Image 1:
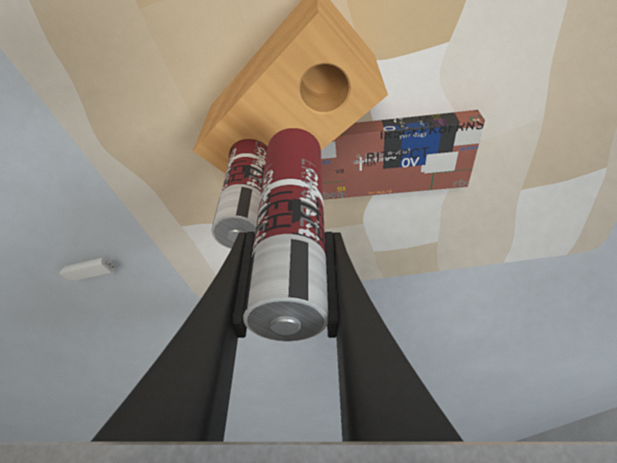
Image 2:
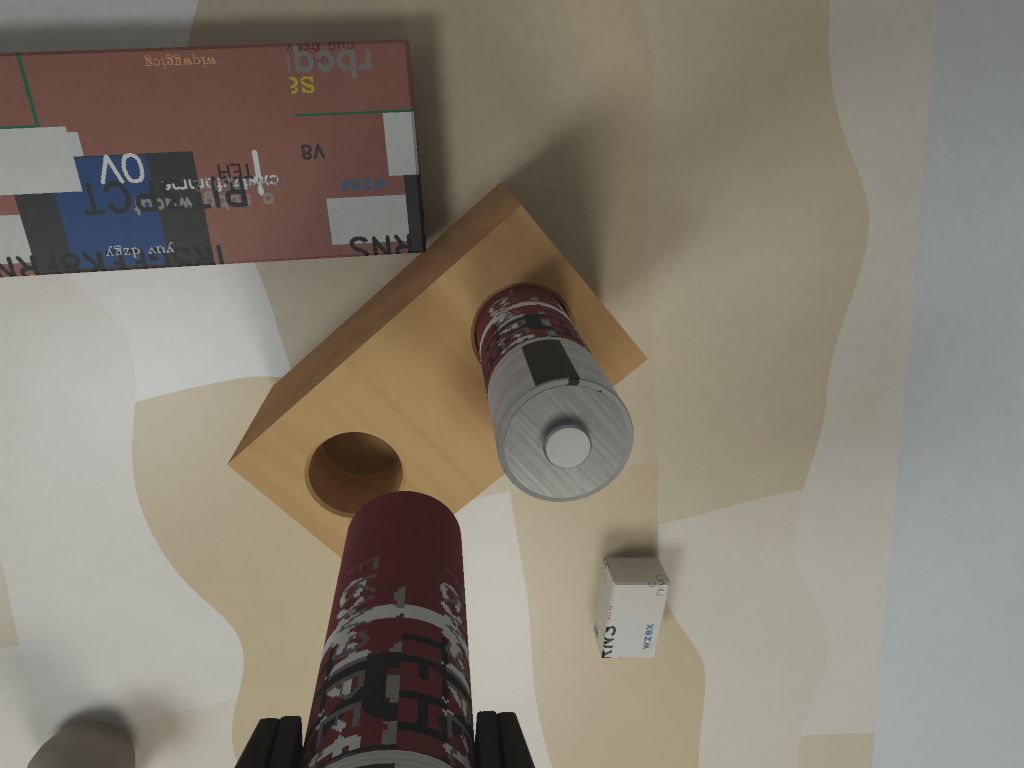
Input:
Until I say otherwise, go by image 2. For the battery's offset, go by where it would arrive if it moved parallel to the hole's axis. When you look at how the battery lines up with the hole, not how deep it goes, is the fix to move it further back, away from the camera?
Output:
Yes
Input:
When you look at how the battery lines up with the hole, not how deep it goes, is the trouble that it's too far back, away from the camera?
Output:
No
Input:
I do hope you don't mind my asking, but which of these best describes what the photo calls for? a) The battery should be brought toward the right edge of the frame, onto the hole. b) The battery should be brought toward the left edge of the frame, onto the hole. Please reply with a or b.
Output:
b
